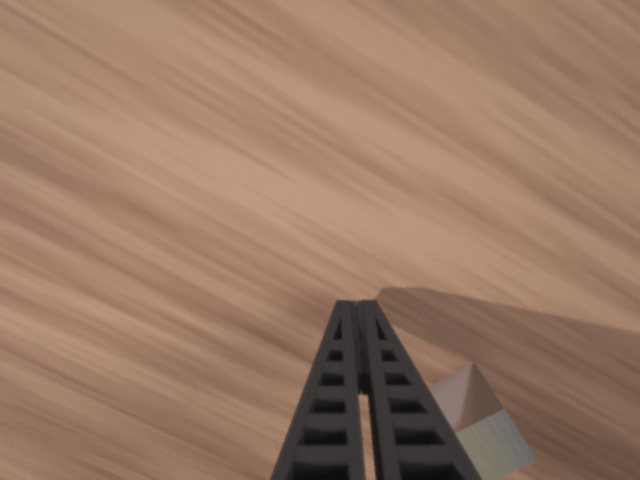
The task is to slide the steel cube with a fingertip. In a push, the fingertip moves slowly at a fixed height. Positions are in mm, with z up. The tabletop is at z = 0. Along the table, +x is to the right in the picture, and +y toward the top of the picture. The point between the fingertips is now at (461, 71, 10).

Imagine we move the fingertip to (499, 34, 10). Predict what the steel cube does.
It slides along with almost no turn.

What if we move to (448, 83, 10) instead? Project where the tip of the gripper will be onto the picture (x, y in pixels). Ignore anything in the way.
(314, 277)
